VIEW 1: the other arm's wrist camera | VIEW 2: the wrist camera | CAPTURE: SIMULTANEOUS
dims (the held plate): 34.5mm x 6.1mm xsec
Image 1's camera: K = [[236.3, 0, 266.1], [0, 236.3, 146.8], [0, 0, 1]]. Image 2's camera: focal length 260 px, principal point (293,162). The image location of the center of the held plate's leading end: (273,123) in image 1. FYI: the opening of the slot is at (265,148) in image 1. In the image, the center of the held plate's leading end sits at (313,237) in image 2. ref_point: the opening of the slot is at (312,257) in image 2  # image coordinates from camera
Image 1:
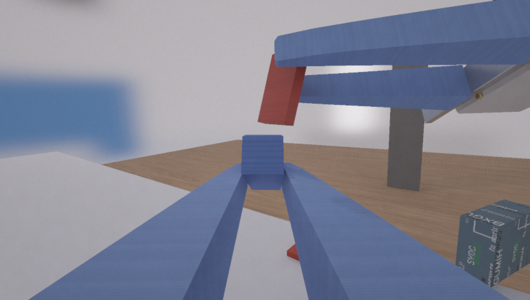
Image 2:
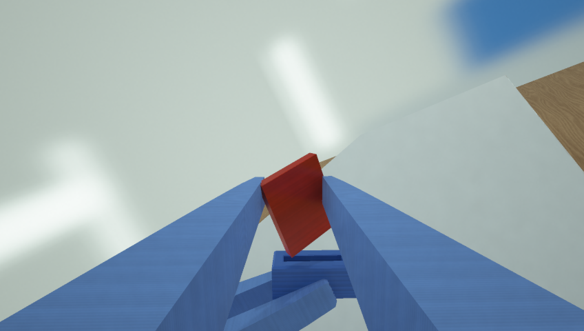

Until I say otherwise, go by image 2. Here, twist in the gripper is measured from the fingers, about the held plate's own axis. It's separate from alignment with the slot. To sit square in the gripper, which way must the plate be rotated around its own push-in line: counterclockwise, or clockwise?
It must be rotated clockwise, by 33 degrees.
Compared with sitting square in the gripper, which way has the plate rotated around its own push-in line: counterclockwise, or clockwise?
It has rotated counterclockwise, by 33 degrees.
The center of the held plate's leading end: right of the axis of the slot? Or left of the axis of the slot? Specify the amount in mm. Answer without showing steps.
right, 0.4 mm
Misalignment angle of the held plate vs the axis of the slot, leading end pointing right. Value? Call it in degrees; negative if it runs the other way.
17
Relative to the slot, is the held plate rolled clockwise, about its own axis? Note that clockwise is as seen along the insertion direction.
no
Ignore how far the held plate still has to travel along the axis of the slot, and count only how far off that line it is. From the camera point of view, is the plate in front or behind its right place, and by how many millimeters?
In front, 4.9 mm
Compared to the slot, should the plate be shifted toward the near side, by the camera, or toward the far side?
Toward the far side, 4.9 mm.
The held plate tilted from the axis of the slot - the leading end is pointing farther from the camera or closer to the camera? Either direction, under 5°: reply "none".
farther
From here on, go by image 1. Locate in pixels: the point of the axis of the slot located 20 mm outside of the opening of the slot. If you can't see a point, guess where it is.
(265,116)
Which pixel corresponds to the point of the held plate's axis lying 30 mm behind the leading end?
(284,74)
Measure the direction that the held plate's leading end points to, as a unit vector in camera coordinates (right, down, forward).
[-0.22, 0.98, 0.03]
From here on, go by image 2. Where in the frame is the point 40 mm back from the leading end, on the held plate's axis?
(290,177)
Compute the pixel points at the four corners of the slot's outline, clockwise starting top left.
(283,255), (340,254), (342,260), (283,261)
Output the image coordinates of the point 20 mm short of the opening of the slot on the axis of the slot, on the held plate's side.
(312,226)
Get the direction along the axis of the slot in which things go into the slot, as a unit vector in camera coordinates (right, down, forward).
[0.01, 0.99, 0.16]
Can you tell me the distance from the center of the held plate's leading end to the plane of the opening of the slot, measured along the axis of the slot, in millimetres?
15.3 mm
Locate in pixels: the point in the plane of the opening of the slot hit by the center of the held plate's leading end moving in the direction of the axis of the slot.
(313,262)
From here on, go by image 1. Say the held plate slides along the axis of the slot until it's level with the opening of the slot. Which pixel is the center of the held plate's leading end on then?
(273,148)
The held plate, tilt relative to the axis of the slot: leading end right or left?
left
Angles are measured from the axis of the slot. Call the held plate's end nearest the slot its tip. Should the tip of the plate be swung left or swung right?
It should be swung right.
